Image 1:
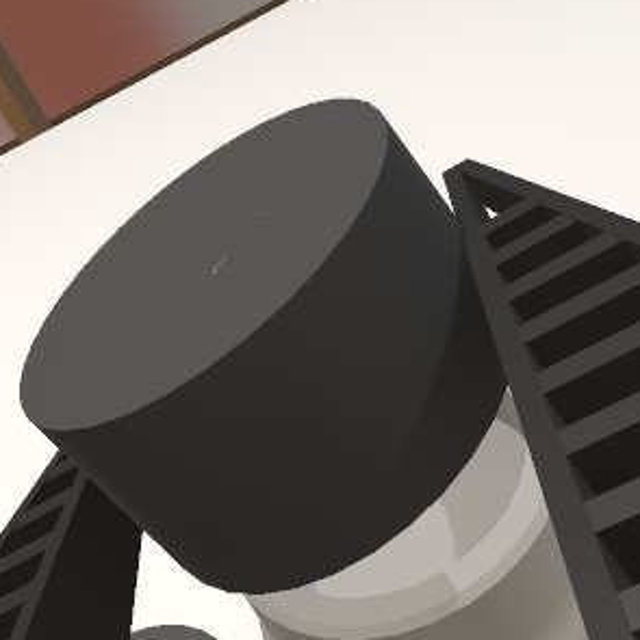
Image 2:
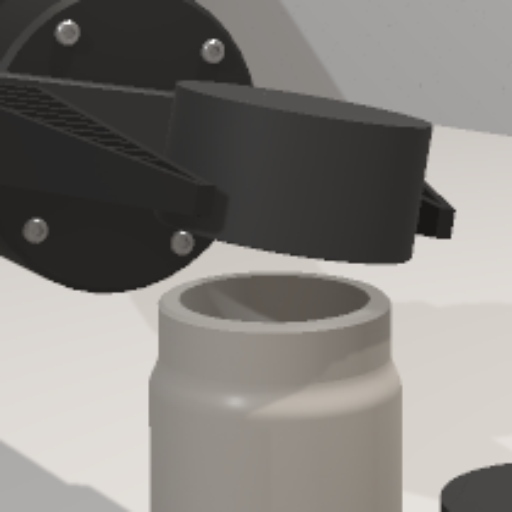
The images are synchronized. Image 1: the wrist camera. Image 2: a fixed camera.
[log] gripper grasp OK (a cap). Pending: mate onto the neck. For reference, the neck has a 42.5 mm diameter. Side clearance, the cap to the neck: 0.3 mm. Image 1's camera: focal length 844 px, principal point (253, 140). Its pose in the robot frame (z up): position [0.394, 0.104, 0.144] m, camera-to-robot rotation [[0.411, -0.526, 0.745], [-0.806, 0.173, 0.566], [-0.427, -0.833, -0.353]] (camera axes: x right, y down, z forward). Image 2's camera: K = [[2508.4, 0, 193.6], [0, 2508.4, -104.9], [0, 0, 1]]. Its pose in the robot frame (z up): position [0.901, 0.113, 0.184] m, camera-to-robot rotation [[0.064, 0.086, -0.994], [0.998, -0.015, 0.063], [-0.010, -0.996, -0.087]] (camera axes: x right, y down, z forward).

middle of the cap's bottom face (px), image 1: (327, 395)
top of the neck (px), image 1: (378, 460)
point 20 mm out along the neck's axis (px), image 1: (310, 333)
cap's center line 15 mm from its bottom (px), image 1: (249, 304)
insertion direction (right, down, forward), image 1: [0.43, 0.83, 0.35]
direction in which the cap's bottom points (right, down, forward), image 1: [0.59, 0.75, 0.30]
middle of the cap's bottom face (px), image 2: (282, 236)
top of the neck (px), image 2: (274, 298)
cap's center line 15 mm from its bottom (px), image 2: (296, 155)
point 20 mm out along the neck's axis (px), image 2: (273, 189)
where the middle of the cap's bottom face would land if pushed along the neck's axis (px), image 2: (283, 297)
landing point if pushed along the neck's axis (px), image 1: (364, 463)
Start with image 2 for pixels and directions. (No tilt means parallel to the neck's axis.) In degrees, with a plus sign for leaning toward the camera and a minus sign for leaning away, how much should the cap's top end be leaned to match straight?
+5°
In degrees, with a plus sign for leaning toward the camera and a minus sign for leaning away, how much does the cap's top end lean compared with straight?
-5°
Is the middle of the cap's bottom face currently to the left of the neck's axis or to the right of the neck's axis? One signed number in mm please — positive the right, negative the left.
2
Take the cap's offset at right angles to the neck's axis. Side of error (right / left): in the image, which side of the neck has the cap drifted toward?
Right
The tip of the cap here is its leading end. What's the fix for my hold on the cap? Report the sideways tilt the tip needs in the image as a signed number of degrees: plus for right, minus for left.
10°
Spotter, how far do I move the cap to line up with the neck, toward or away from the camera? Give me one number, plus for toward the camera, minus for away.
+1 mm
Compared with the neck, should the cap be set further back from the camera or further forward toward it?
Further forward
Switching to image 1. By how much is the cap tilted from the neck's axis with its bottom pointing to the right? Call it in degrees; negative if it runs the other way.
10
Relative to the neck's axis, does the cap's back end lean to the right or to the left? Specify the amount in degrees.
10° left
